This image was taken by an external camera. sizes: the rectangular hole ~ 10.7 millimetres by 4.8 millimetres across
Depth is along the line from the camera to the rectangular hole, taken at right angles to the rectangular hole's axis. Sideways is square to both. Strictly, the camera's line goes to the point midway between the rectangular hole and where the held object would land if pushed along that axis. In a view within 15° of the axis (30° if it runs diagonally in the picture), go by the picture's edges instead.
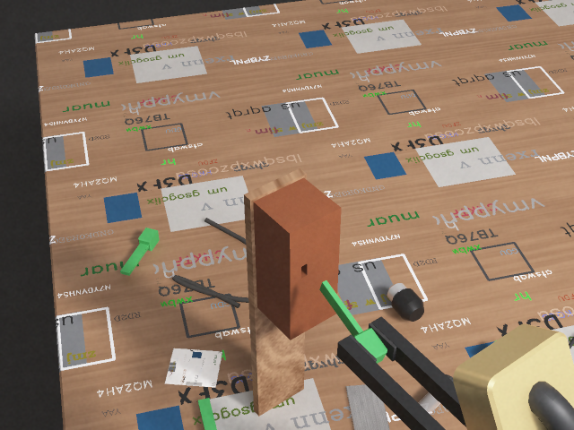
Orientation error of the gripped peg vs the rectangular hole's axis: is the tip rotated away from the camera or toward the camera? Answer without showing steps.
Toward
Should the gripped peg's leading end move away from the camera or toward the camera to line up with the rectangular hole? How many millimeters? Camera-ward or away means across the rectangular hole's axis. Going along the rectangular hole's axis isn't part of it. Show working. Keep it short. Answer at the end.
Tip at [323, 284], rectangular hole at [304, 271]
Gap along the axis ≈ 21.4 mm
Pushed straight in, it lands at [302, 266]
Its miss has a component of 4.5 px toward the camera
Scale that way ≈ 0.87 px/mm
Offset = 4.5 / 0.87 = 5.2 mm
So: Away, 5.2 mm
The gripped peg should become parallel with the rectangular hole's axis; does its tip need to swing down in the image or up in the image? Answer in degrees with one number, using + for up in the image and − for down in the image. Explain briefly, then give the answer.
Tip at [323, 284]
50 mm back along its center line: [367, 347]
If it were straight, that would be at [374, 331]
The difference has a component of 16.4 px down in the image
At about 1.65 px/mm, that's 16.4 / 1.65 = 9.9 mm
Its rear end leans asin(9.9 / 50) = 11° that way, so its tip points up in the image
So: -11
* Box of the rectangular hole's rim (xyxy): [301, 263, 307, 278]
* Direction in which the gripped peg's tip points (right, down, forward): [-0.53, -0.73, 0.43]
